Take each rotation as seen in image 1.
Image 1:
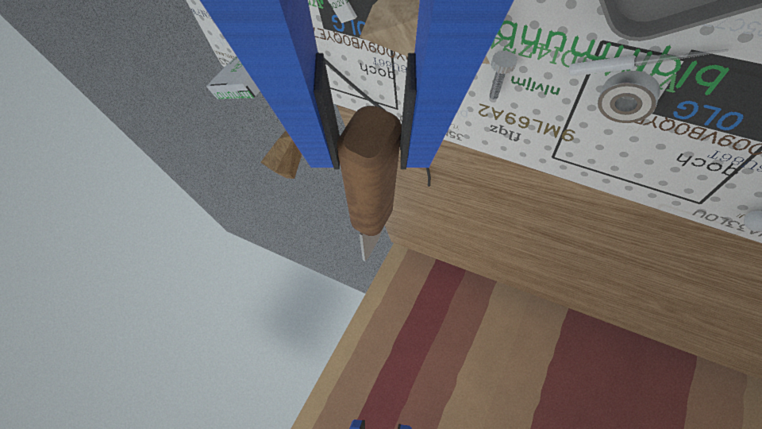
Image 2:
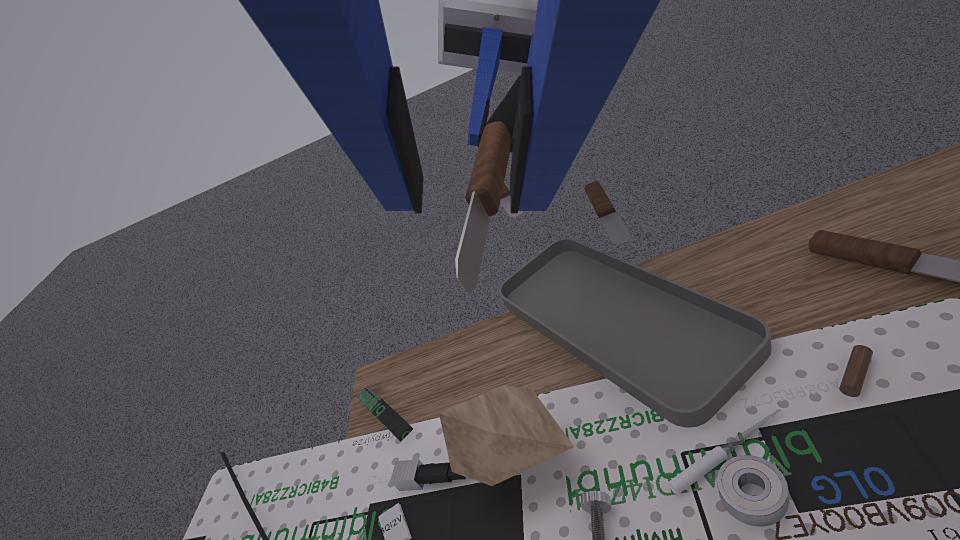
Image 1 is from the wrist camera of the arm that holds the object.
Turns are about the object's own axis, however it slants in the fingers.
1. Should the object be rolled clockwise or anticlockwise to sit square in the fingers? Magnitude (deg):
anticlockwise, 28 degrees

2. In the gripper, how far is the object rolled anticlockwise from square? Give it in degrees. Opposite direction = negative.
-28

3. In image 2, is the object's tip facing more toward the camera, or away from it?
toward
